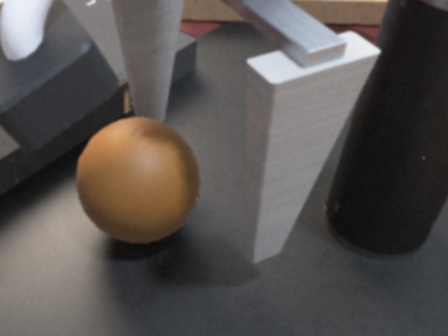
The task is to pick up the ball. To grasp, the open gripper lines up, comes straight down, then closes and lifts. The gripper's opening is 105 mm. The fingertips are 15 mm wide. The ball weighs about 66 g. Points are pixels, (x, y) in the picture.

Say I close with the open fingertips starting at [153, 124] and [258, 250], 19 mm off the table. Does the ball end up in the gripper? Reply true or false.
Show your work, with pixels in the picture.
Way in: clear.
The fingers overlap it by 26 mm from their tips.
They only catch its edge, so the first finger pushes it aside.
Answer: false
